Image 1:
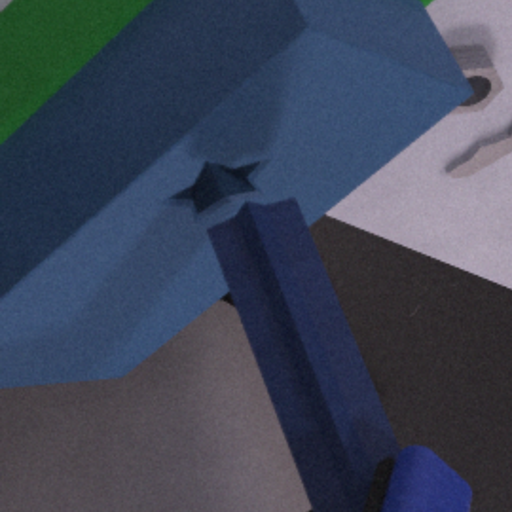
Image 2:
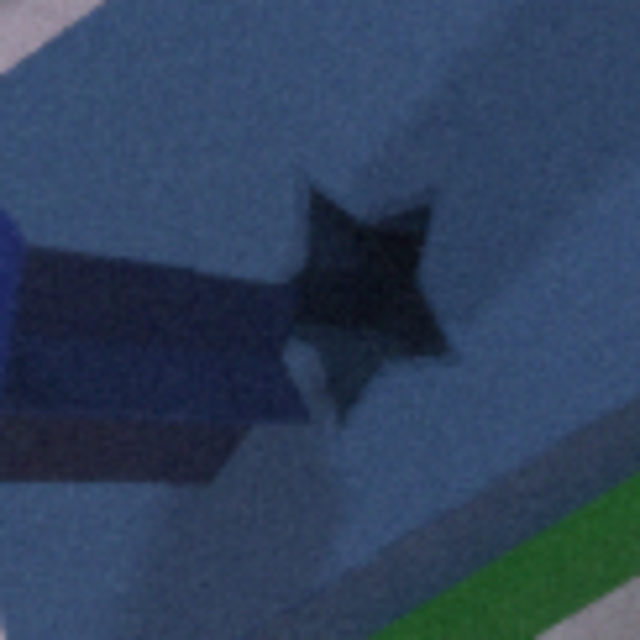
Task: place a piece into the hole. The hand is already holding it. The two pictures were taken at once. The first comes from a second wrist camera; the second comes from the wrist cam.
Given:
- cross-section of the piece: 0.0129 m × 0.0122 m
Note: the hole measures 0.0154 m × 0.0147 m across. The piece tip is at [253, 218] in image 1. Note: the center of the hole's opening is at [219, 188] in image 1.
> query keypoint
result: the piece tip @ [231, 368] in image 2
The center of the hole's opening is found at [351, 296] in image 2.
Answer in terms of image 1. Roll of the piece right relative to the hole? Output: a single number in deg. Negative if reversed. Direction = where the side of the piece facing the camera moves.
1
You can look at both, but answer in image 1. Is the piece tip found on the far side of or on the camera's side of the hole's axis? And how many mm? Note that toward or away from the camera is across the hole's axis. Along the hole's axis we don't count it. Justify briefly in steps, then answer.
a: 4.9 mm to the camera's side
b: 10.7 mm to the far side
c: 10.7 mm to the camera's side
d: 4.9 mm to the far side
Image 1: tip at [253, 218], hole at [219, 188]
Image 2: tip at [231, 368], hole at [351, 296]
Let g be the gap along the axis, d the offset away from image 1's camera, and s the offset to the right in image 1
s ≈ 2.6 mm
In image 1 it looks 5.8 mm out along the axis: 0.88 g + 0.47 d = 5.8
In image 2 it looks 4.7 mm across the axis (down is positive): -1.0 d - 0.09 s = 4.7
Solving: g = 9.2 mm, d = -4.9 mm
So: a
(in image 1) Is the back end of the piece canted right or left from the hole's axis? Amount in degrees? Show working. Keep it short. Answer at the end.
Tip at [253, 218]
30 mm back along its center line: [328, 405]
If it were straight, that would be at [338, 398]
The difference has a component of 11.8 px left
At about 7.79 px/mm, that's 11.8 / 7.79 = 1.5 mm
Its back end leans asin(1.5 / 30) = 3° that way, so its tip points right
So: 3 degrees left
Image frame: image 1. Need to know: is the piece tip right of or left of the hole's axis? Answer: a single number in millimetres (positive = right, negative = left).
2.6
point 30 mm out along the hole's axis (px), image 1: [298, 358]
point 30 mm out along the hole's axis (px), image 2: [84, 278]
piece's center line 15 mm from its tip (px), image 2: [104, 358]
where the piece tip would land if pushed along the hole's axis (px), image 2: [307, 369]
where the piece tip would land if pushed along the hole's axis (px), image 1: [230, 167]
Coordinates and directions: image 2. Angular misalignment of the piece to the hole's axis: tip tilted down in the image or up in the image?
down
